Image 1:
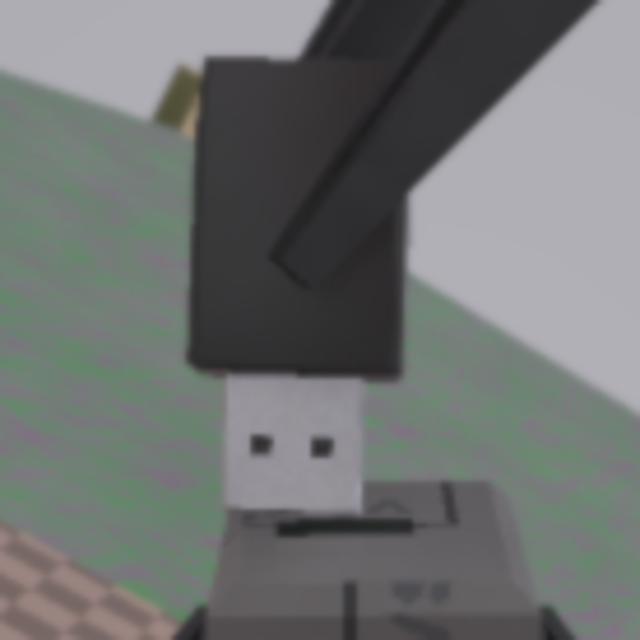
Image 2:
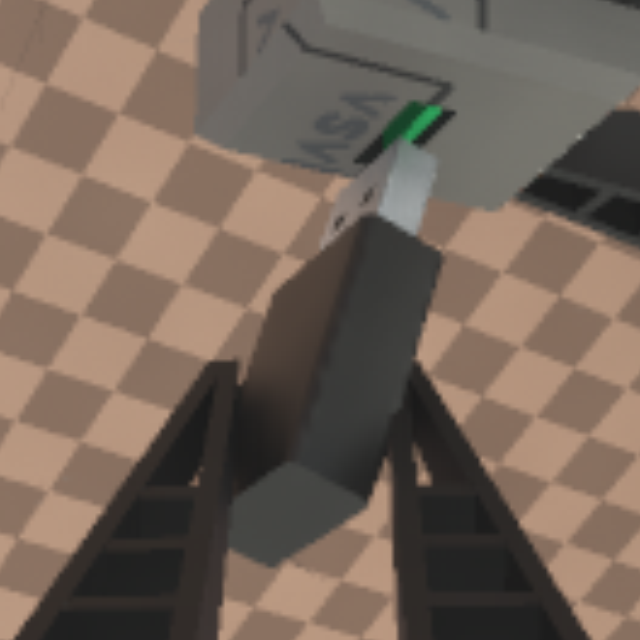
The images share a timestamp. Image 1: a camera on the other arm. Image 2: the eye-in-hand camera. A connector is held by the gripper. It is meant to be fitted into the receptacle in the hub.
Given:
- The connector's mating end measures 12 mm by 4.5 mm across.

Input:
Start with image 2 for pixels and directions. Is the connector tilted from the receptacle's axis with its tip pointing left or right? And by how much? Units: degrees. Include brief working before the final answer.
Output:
Tip at (387, 176)
30 mm back along its center line: (306, 431)
If it were straight, that would be at (393, 468)
The difference has a component of 84.6 px left
At about 11.42 px/mm, that's 84.6 / 11.42 = 7.4 mm
Its rear end leans asin(7.4 / 30) = 14° that way, so its tip points right
Answer: Right, 14°

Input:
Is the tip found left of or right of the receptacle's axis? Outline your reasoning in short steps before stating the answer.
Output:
Tip at (387, 176), receptacle at (404, 137)
Gap along the axis ≈ 1.6 mm
Pushed straight in, it lands at (387, 162)
Its miss has a component of 17.1 px left
Scale that way ≈ 10.58 px/mm
Offset = 17.1 / 10.58 = 1.6 mm
Answer: Left

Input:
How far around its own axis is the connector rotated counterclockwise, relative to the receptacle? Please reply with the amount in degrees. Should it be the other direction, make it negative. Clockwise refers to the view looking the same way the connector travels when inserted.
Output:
-4

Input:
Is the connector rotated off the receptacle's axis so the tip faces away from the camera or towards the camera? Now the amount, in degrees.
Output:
Away, 11°

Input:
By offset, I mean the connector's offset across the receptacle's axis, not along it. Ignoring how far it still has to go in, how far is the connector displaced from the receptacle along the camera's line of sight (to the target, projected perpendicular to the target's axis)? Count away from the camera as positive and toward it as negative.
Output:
+4.4 mm

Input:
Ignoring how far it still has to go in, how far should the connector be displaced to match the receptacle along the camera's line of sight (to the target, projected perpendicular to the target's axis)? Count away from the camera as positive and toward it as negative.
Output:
-4.4 mm

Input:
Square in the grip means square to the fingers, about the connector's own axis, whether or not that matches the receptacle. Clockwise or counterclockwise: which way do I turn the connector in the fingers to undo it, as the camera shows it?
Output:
counterclockwise

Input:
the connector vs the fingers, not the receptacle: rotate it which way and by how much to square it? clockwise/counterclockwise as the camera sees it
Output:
counterclockwise, 31°
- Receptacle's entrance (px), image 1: (345, 527)
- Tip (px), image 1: (291, 513)
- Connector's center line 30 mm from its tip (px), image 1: (304, 171)
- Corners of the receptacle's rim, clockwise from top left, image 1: (276, 519), (413, 518), (415, 534), (274, 536)
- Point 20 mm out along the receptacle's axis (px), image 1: (342, 303)
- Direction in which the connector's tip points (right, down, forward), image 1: [-0.04, 1.00, 0.00]
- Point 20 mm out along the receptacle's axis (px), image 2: (408, 329)
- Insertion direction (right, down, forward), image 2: [-0.02, -0.91, 0.42]
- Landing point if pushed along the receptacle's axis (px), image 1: (292, 530)
